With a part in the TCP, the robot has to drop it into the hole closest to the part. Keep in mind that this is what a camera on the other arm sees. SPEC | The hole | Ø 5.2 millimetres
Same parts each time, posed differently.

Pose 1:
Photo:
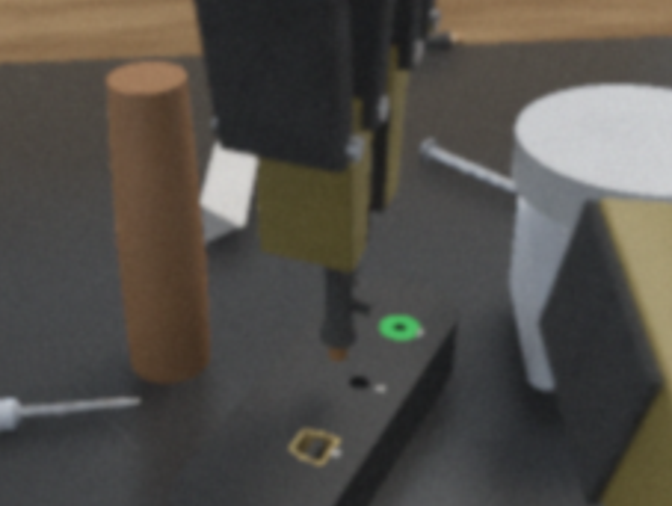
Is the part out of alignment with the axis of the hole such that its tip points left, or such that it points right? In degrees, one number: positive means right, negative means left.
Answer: 0.3
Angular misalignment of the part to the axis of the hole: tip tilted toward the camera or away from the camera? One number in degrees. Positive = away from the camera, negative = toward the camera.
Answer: 4.5
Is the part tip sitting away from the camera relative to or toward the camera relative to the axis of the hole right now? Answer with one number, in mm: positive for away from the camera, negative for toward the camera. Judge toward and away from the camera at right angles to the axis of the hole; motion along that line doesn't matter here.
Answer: -2
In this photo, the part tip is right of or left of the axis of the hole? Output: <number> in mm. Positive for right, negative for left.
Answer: -5

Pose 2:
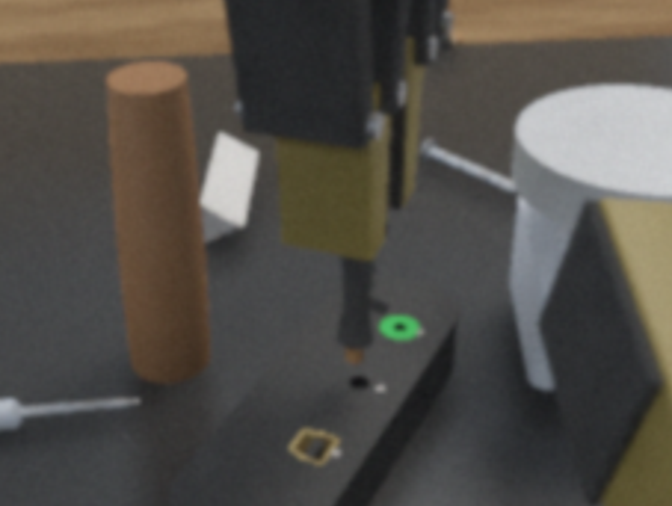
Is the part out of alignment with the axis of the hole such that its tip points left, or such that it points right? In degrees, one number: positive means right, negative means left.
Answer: 0.0
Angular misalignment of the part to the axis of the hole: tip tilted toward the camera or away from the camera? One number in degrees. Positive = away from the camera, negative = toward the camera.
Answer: -0.1
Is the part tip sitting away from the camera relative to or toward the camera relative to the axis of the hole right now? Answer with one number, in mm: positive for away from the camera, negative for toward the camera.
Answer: 0
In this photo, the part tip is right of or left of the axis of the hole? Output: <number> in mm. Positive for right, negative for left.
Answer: -1

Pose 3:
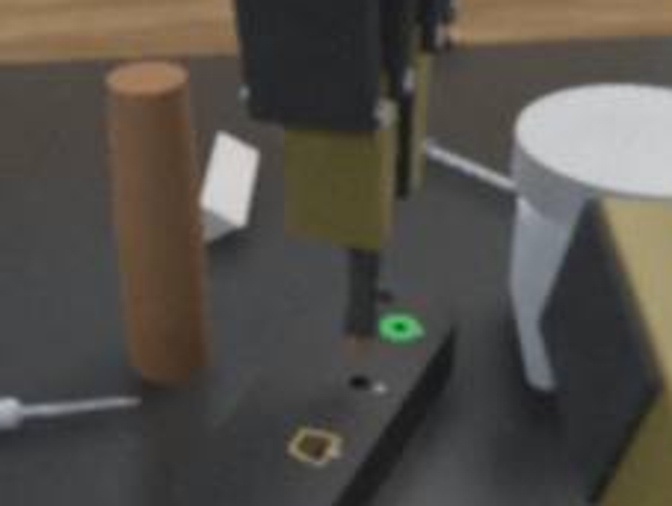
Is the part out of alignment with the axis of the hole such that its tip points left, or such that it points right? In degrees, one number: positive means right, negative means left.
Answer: 0.0
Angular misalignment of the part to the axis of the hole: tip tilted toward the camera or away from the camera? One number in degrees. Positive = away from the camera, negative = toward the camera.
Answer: 0.0
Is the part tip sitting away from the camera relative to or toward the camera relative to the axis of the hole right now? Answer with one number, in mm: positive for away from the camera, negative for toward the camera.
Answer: 0
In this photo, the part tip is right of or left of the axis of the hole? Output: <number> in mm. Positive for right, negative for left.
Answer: 0

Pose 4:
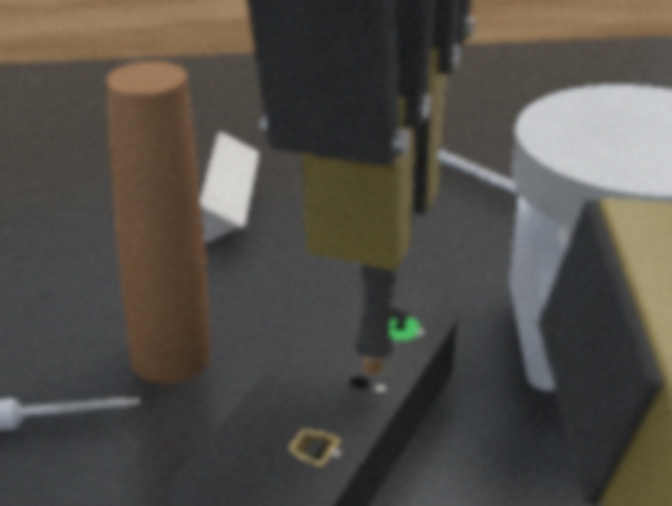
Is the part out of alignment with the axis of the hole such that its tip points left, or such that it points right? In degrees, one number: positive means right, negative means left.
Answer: -0.9
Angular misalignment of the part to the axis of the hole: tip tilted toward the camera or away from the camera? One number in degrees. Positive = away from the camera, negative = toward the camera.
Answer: -2.8
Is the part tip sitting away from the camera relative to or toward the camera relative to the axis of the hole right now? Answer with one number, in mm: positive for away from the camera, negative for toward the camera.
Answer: -1
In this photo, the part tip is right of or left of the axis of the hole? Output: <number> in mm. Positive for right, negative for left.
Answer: 3

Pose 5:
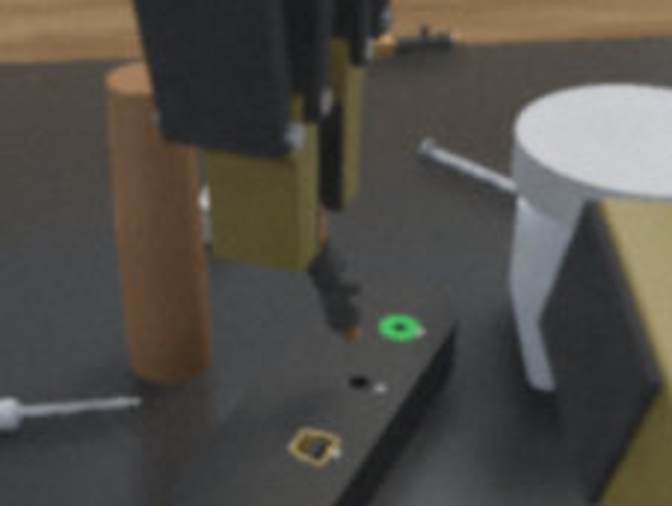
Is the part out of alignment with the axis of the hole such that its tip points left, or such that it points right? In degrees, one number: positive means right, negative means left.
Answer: 17.9
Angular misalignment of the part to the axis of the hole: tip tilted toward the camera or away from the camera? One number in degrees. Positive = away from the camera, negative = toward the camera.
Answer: 10.6
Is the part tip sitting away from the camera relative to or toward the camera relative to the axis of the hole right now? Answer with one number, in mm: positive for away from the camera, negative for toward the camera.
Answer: 3
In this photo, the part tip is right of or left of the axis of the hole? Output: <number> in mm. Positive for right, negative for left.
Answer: -2

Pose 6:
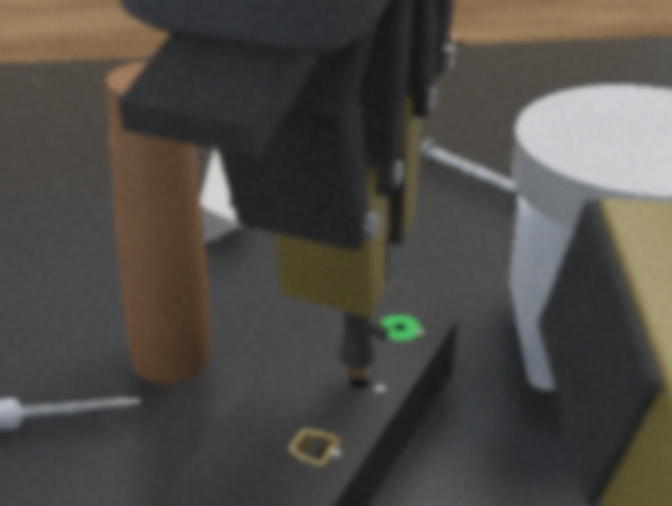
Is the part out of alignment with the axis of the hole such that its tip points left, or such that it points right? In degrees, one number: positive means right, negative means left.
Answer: 0.7
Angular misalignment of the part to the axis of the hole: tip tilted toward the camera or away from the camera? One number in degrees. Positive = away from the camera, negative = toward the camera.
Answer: 12.0
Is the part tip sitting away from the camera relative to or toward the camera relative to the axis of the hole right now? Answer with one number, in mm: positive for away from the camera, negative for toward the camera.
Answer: 1
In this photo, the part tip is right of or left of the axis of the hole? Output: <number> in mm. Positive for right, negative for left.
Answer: -1

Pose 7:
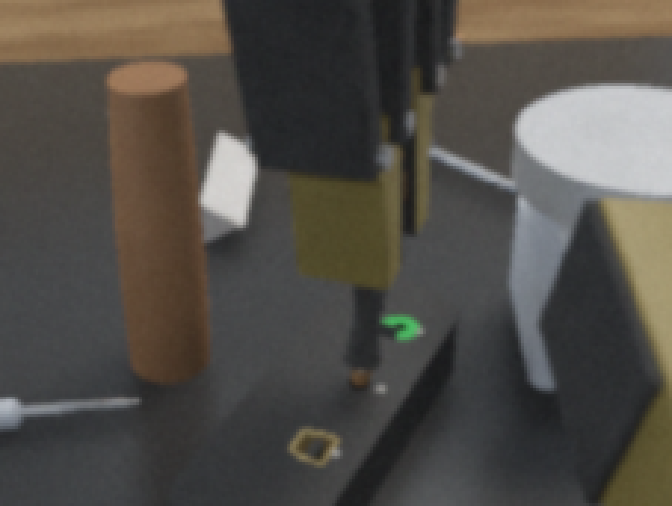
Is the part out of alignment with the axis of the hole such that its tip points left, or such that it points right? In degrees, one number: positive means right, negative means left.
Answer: -2.8
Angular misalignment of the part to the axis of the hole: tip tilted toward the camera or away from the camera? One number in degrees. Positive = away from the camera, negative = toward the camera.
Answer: 2.3
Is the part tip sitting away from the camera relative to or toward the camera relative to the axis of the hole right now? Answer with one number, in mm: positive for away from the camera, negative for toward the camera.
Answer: 0
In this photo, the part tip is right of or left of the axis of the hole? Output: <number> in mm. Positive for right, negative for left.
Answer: 0

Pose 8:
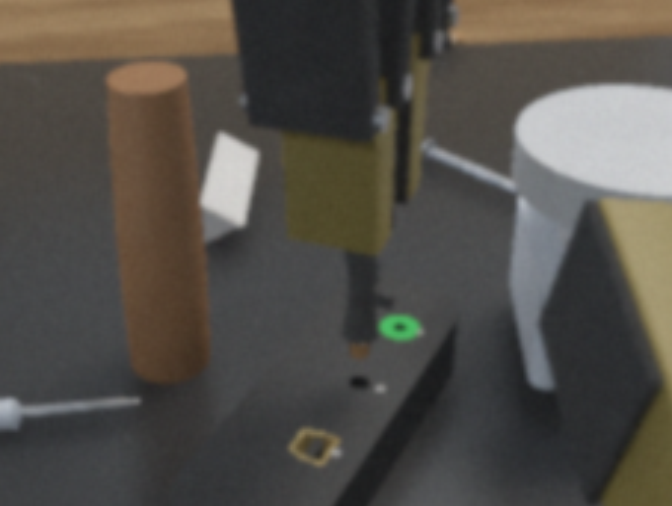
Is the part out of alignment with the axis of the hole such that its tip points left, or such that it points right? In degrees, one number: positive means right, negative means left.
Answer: 0.0
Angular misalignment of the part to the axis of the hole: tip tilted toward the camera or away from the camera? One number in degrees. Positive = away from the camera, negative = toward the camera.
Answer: 0.0
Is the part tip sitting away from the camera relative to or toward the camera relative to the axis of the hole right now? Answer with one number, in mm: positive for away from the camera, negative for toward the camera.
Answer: 0
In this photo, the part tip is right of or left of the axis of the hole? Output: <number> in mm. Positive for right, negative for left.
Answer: 0
